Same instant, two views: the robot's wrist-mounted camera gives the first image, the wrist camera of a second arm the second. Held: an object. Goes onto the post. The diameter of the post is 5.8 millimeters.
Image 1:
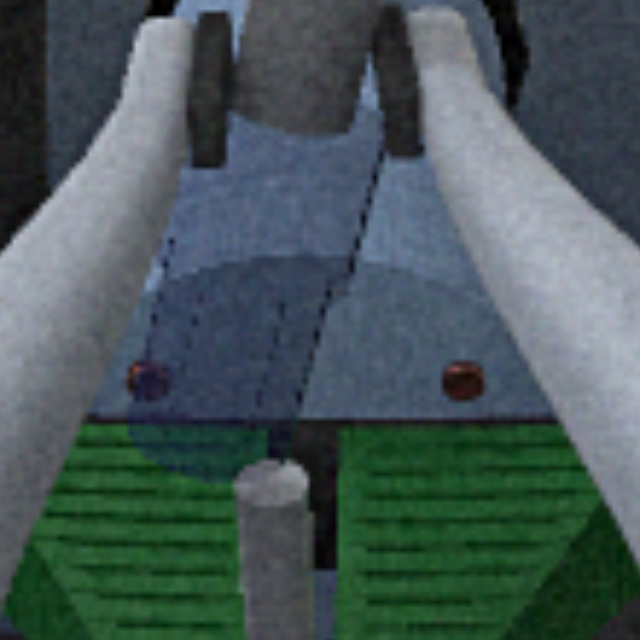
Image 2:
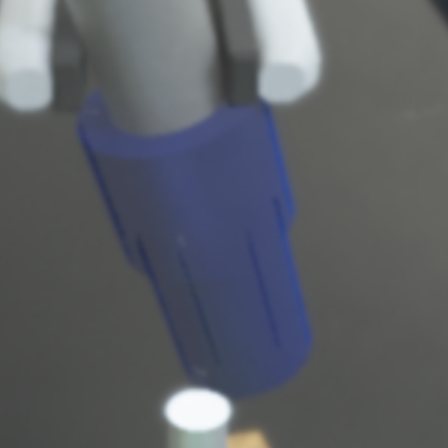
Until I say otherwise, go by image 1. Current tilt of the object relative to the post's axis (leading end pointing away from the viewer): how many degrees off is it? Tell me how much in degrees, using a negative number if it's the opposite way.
-9
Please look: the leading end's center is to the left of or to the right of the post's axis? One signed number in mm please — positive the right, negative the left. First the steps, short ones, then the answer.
Leading end at [206, 442], post at [271, 483]
Gap along the axis ≈ 5.9 mm
Pushed straight on, it lands at [210, 496]
Its miss has a component of 61.6 px to the left
Scale that way ≈ 12.81 px/mm
Offset = 61.6 / 12.81 = 4.8 mm
Answer: -4.8
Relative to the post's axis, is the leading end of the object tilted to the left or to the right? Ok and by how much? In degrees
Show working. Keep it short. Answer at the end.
Leading end at [206, 442]
30 mm back along its center line: [292, 94]
If it were straight, that would be at [181, 116]
The difference has a component of 113.3 px to the right
At about 14.24 px/mm, that's 113.3 / 14.24 = 8.0 mm
Its rear end leans asin(8.0 / 30) = 15° that way, so its leading end points to the left
Answer: Left, 15°
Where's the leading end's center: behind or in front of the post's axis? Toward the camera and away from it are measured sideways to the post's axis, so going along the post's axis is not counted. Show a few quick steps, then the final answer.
Image 1: leading end at [206, 442], post at [271, 483]
Image 2: leading end at [247, 350], post at [198, 410]
Let g be the gap along the axis, d the offset away from image 1's camera, and s the offset to the right in image 1
s ≈ -4.8 mm
In image 1 it looks 3.5 mm out along the axis: 0.74 g + 0.67 d + 0.01 s = 3.5
In image 2 it looks 5.7 mm out along the axis: 0.78 g - 0.62 d - 0.07 s = 5.7
Solving: g = 5.9 mm, d = -1.2 mm
Answer: In front
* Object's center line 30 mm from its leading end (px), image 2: [164, 86]
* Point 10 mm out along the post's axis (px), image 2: [198, 324]
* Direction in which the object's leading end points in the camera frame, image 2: [0.23, 0.60, 0.76]
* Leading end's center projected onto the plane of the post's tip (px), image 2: [245, 398]
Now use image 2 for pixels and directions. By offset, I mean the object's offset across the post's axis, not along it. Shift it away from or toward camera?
Toward
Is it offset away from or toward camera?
Away
